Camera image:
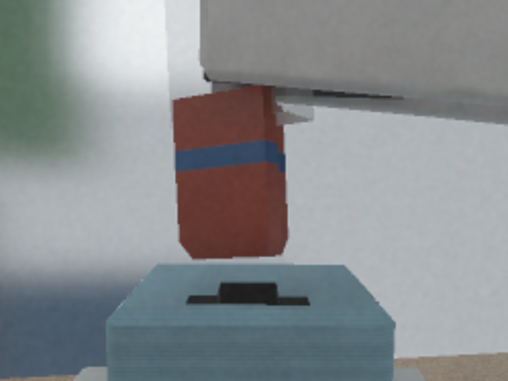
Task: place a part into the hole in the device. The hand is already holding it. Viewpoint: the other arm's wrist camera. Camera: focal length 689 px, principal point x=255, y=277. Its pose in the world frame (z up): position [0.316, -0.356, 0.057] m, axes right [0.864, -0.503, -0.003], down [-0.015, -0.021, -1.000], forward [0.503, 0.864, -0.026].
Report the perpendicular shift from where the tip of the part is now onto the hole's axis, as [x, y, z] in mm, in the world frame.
[-1.7, -3.0, -0.5]

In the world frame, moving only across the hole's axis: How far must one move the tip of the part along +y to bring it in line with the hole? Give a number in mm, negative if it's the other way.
-3.0

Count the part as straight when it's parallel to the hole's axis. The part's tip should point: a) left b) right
a

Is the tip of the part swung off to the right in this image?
Yes.

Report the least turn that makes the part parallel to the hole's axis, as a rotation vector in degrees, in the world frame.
[8, -1, 0]

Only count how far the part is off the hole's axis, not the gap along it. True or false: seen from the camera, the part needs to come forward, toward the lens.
True

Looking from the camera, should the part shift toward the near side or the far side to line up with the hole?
Near side

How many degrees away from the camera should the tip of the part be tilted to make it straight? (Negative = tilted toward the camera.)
8°

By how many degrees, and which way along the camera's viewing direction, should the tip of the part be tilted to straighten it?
8° away from the camera

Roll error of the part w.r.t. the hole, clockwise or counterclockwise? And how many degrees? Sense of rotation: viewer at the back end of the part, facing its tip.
28 degrees clockwise
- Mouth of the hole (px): x=248, y=292
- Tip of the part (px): x=248, y=257
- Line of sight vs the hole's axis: 79 degrees
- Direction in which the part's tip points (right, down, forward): [0.05, 1.00, 0.04]
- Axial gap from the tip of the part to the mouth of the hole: 4.0 mm
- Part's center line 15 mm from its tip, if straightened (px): x=248, y=138
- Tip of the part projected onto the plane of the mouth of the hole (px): x=248, y=287
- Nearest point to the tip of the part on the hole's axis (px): x=248, y=261
